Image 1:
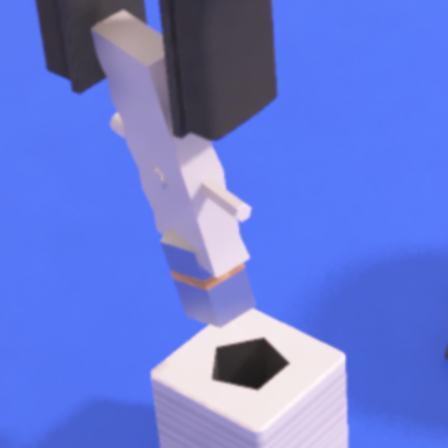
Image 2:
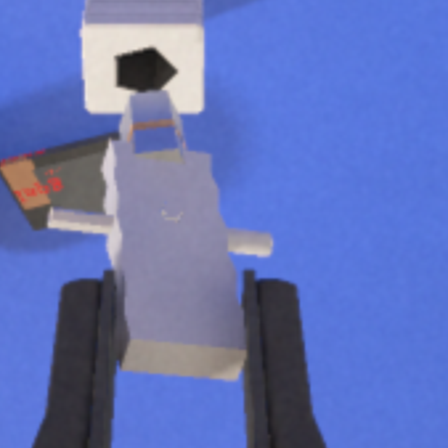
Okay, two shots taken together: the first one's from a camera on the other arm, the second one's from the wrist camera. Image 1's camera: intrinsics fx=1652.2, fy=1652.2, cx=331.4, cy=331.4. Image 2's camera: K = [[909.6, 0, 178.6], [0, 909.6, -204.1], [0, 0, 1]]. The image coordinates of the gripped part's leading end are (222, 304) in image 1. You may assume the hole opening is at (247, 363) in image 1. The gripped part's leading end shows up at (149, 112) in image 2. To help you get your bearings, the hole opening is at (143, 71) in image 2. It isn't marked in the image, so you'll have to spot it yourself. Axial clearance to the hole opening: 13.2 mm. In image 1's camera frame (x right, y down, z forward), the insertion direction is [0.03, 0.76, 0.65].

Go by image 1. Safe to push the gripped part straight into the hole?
Not yet. Tilt the gripped part's back end 10 degrees to the right, pivoting on its tip. Roll it 16 degrees anticlockwise, as seen from its back end. Shift the gripped part 3.2 mm to the right and 1.1 mm away from the viewer. Then slide it straight in.
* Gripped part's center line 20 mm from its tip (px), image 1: (188, 201)
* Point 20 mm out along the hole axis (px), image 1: (239, 263)
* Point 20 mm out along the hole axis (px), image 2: (139, 155)
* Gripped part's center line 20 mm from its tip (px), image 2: (161, 197)
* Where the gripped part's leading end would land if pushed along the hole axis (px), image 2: (151, 59)
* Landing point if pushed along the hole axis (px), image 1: (228, 369)

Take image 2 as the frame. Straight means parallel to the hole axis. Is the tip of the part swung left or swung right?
It's swung left.

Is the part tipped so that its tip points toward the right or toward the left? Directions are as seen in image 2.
Its tip points toward the left.
